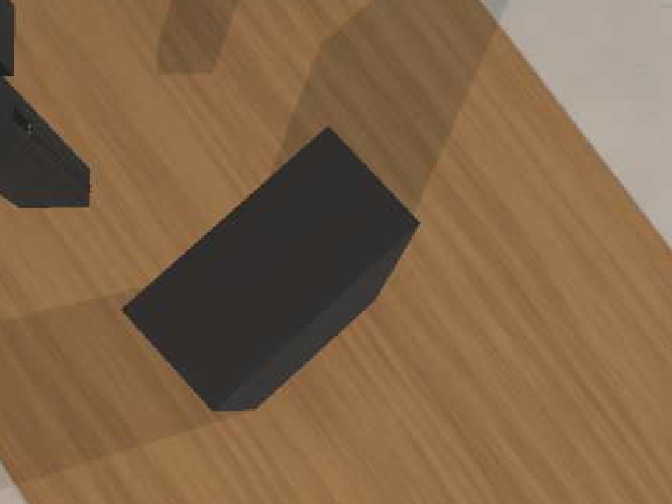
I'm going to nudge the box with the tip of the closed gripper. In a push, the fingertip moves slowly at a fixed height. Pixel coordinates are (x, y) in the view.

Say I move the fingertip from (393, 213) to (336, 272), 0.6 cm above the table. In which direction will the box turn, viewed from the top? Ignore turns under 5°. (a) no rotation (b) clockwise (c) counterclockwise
a
